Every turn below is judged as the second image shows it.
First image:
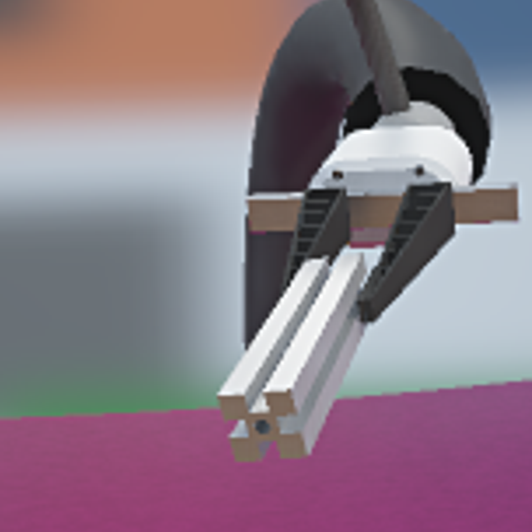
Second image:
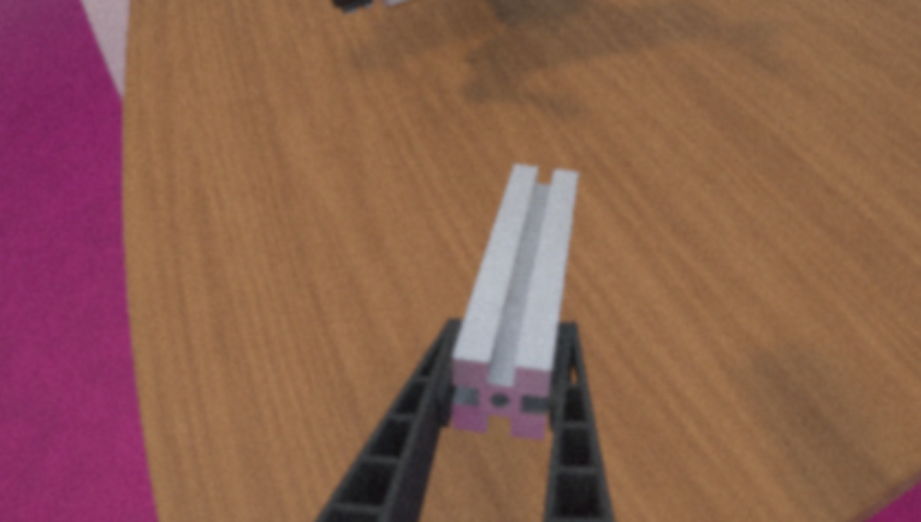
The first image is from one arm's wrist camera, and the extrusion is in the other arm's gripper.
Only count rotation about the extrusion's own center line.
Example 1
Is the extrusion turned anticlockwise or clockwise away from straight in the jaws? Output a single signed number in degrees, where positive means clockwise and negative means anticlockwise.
7

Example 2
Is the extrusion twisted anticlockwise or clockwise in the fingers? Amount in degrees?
clockwise, 7°
